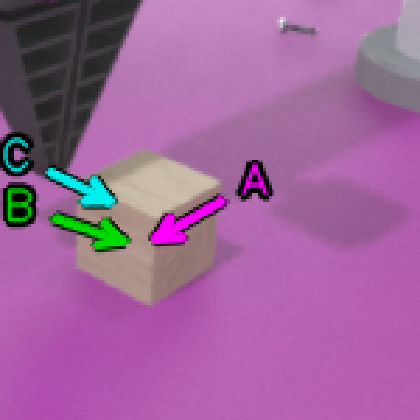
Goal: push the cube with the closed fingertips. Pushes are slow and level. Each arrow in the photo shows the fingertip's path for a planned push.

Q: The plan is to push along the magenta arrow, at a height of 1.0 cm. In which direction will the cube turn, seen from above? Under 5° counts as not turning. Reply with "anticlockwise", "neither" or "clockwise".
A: neither
